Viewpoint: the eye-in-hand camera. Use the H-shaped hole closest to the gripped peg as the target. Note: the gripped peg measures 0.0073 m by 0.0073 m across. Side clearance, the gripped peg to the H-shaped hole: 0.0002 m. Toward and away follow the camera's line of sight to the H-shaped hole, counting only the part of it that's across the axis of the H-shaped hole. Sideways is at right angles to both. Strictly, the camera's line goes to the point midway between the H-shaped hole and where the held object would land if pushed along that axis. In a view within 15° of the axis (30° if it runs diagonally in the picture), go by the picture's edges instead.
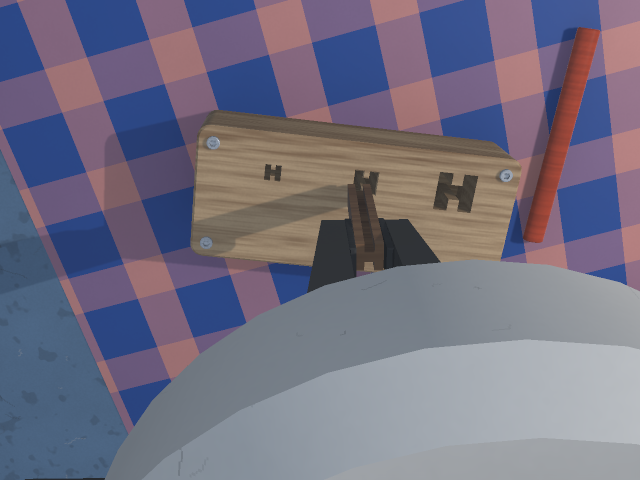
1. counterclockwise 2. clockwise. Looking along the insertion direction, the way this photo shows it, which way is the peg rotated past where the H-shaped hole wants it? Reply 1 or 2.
1
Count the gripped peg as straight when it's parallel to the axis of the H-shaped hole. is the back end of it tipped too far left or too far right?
left
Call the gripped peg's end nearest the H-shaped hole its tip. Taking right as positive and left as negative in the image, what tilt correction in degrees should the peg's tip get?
-2°
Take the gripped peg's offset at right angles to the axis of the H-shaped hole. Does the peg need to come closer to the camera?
Yes.
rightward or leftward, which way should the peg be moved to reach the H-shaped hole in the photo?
rightward
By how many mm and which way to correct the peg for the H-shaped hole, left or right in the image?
3 mm right
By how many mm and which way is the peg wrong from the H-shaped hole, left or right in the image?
3 mm left
